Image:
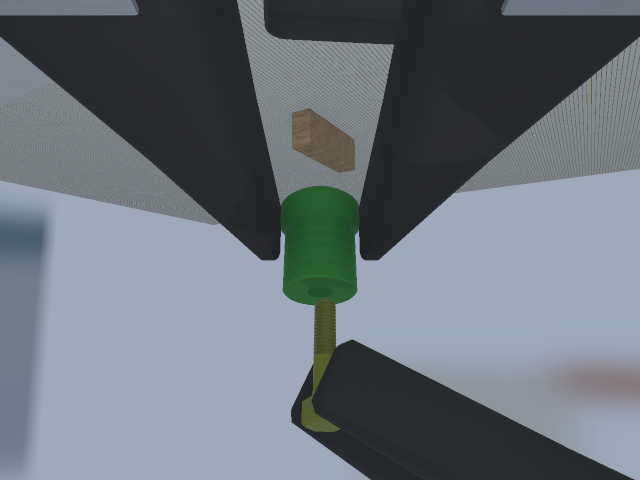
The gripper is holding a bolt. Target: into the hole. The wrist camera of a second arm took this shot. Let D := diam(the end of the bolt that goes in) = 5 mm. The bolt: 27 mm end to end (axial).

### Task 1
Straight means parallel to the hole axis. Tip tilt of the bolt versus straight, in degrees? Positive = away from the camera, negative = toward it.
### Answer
+9°
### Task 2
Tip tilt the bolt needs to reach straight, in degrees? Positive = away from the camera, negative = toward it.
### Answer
-9°
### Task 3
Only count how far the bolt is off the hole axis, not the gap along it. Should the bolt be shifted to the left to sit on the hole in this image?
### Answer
Yes
